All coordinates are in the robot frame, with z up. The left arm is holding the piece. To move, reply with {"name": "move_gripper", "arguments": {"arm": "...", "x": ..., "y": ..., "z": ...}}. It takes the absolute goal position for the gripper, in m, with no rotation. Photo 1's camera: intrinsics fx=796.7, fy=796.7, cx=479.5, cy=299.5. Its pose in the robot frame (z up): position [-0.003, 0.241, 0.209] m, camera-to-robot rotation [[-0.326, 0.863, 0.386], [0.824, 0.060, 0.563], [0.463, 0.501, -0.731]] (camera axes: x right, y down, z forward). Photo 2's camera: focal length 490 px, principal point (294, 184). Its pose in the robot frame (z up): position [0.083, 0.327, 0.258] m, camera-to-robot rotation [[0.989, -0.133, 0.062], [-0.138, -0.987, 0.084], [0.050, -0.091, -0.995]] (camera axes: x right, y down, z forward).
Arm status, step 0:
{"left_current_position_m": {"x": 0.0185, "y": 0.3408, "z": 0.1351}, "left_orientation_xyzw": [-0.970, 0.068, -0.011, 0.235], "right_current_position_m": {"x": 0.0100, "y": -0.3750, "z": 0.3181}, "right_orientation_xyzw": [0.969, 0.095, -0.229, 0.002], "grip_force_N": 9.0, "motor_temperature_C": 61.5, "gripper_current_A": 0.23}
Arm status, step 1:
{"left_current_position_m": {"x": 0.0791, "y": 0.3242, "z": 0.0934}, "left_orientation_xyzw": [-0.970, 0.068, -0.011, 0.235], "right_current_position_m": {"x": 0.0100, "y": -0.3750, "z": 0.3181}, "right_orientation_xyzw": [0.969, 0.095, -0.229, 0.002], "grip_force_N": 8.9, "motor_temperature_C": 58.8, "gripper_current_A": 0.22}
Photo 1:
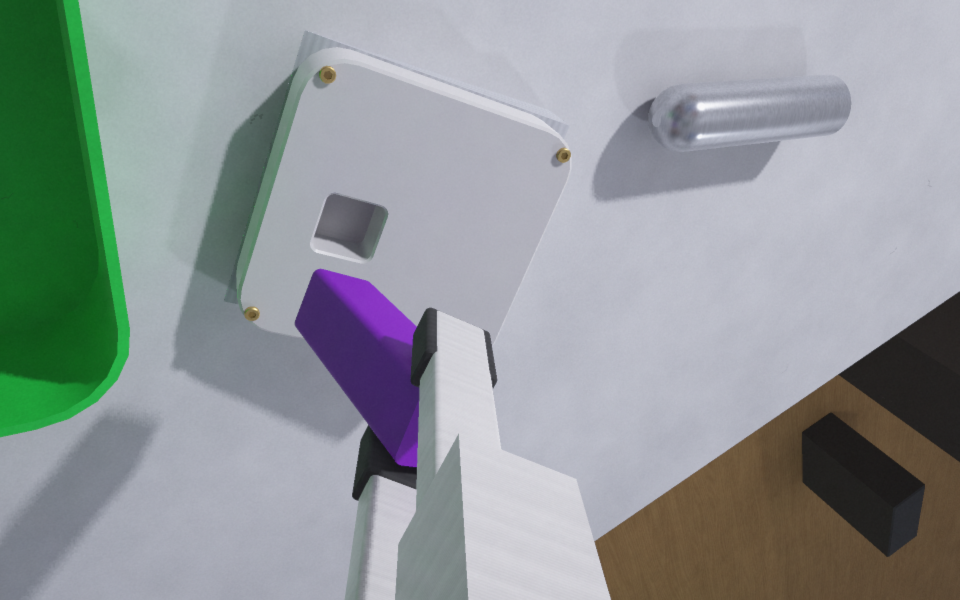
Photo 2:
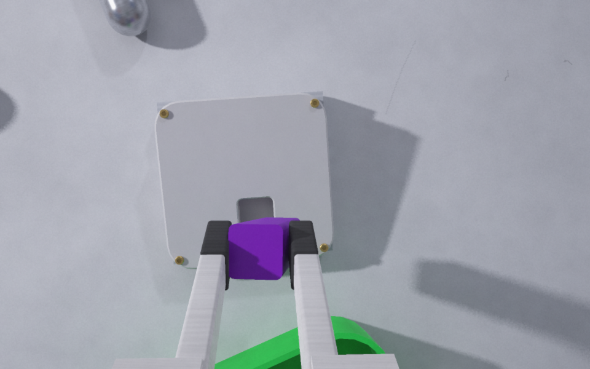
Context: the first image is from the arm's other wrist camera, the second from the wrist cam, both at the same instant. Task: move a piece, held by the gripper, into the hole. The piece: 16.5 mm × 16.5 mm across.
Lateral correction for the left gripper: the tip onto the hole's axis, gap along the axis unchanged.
{"name": "move_gripper", "arguments": {"arm": "left", "x": 0.0688, "y": 0.3293, "z": 0.0944}}
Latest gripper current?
0.22 A
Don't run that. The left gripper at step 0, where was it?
{"x": 0.0185, "y": 0.3408, "z": 0.1351}
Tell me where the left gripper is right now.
{"x": 0.0791, "y": 0.3242, "z": 0.0934}
